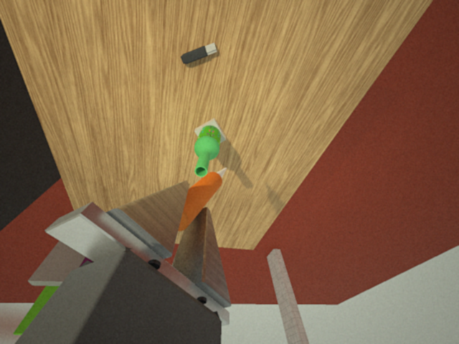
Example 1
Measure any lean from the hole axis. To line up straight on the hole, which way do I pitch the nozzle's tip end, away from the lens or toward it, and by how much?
Toward the lens, 11.8°

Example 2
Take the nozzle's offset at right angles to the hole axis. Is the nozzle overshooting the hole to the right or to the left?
right

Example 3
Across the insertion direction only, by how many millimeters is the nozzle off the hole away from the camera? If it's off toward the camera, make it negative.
-10.5 mm

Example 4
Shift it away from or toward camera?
Away

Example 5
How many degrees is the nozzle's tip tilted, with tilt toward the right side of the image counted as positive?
17.5°

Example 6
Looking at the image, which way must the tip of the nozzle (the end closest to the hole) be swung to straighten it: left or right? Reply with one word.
left

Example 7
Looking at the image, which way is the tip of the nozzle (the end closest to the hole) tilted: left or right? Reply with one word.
right
